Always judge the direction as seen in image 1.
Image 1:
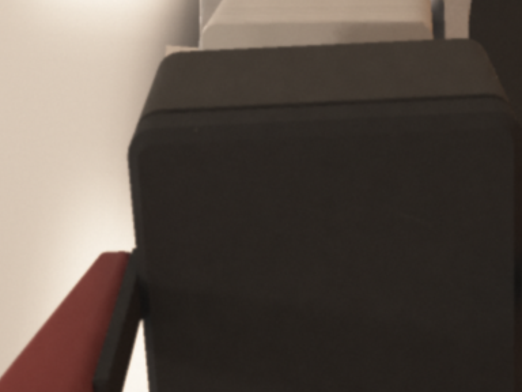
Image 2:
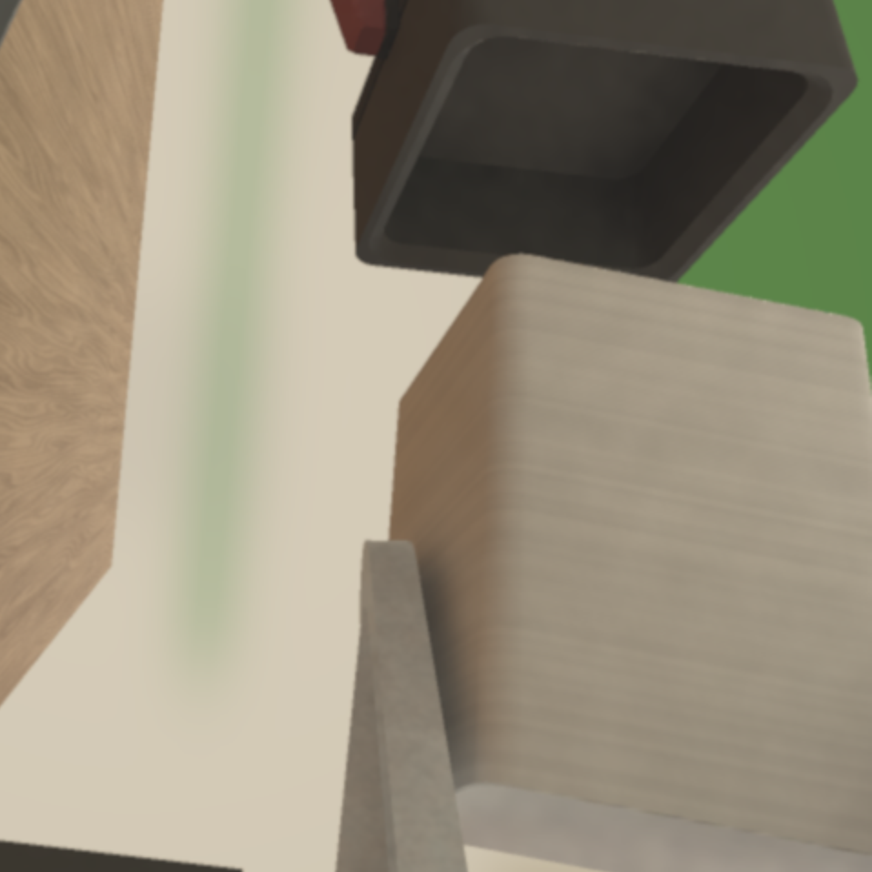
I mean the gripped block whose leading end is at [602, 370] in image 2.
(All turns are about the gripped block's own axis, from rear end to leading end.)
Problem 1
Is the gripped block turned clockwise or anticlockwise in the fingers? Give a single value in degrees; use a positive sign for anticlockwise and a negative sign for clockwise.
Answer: 10
